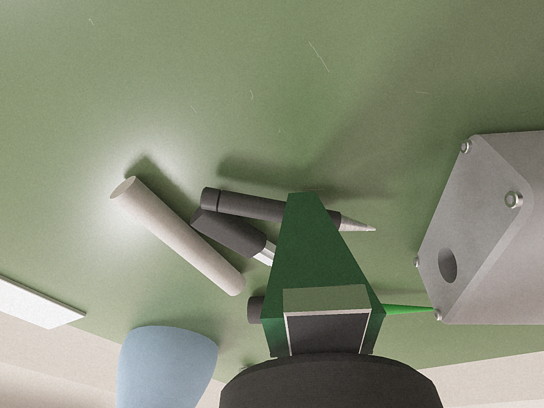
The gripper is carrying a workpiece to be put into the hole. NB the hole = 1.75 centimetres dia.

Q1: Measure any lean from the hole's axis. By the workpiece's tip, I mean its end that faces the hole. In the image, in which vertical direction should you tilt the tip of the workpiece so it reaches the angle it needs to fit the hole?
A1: Up
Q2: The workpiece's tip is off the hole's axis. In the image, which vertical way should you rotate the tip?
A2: Up
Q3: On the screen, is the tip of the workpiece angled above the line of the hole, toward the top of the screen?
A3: No
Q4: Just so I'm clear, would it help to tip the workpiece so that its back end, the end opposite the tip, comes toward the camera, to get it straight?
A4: No
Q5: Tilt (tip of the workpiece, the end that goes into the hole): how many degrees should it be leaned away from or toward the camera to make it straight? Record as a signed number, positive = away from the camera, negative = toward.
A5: -14°
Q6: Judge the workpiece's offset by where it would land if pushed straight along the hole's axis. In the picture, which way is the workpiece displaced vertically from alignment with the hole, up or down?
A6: Up
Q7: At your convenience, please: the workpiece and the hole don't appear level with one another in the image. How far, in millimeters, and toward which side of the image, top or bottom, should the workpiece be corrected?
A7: Toward the bottom, 17.9 mm
